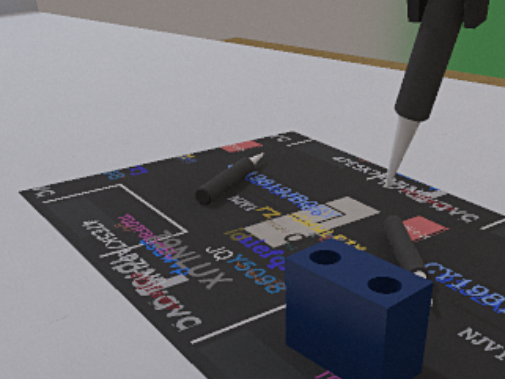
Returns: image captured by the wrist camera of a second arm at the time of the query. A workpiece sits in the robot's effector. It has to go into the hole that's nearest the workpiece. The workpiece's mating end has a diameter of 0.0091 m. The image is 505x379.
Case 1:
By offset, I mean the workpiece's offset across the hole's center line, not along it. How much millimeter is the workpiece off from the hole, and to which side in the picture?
2.5 mm to the left
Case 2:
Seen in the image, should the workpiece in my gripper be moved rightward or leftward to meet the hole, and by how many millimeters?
Rightward, 2.5 mm
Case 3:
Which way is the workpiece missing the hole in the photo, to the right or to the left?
It's missing it to the left.
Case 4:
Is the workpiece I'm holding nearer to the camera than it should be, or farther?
It's farther than it should be.
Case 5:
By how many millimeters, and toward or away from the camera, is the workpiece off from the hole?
2.6 mm away from the camera.
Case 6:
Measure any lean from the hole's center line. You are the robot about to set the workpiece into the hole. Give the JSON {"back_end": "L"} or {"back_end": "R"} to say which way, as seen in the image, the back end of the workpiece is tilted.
{"back_end": "R"}
